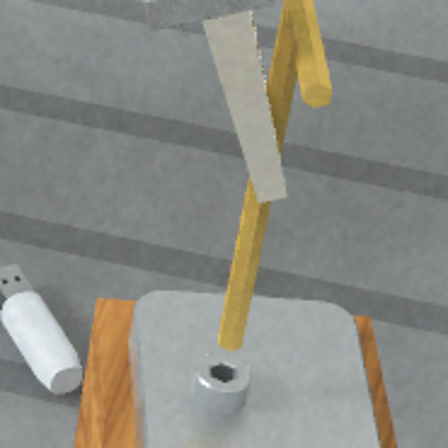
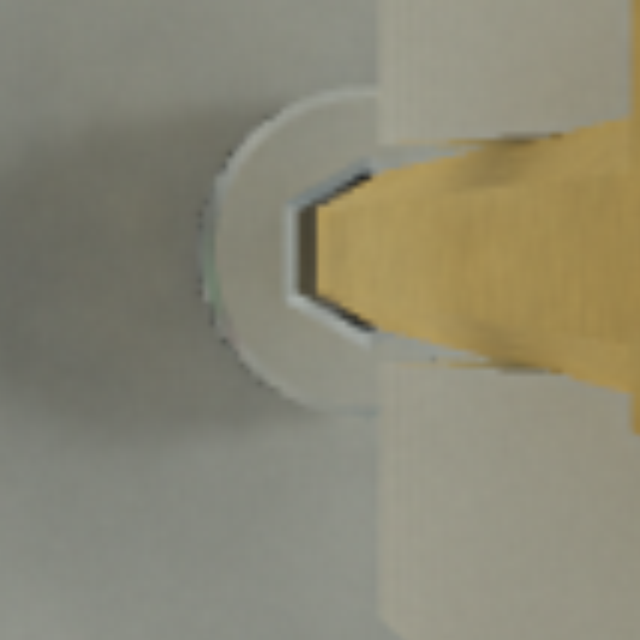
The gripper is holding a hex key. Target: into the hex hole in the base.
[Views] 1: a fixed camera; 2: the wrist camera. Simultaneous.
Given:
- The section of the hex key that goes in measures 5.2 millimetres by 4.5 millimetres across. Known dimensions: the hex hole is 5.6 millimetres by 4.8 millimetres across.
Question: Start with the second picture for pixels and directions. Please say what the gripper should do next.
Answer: It's lined up and straight, so push it straight in.
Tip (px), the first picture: (229, 343)
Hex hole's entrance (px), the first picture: (223, 371)
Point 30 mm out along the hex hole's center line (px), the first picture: (247, 256)
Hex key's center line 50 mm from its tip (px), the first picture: (269, 142)
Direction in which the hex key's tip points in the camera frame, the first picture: [-0.06, 0.81, 0.58]
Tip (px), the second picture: (384, 251)
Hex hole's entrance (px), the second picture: (368, 252)
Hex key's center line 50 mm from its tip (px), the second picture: (554, 253)
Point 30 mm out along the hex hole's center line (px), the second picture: (443, 252)
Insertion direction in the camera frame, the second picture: [-0.10, 0.00, 0.99]
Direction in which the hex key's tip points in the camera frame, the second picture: [-0.11, 0.00, 0.99]
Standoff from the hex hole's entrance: 7.5 mm
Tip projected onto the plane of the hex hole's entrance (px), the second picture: (368, 251)
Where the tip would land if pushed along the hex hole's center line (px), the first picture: (223, 371)

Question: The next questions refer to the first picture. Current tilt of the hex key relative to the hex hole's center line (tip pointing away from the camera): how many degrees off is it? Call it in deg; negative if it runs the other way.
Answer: 0
